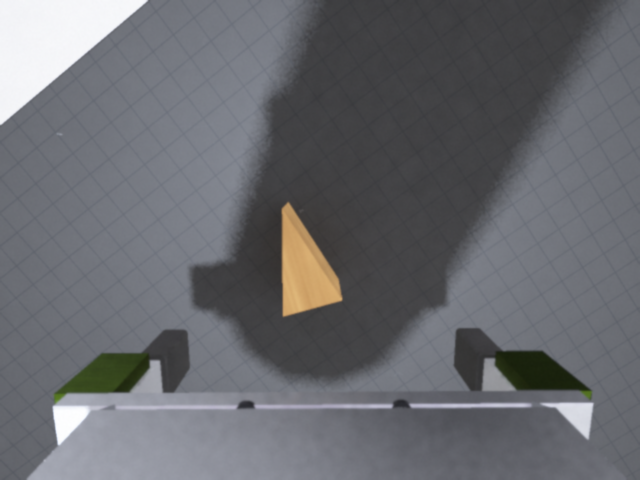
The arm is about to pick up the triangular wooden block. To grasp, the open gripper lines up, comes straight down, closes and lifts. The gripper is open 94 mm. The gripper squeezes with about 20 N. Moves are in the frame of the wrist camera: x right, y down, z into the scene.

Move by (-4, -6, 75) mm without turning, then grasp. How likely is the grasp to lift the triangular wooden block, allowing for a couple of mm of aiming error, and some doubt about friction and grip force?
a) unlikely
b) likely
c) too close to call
c
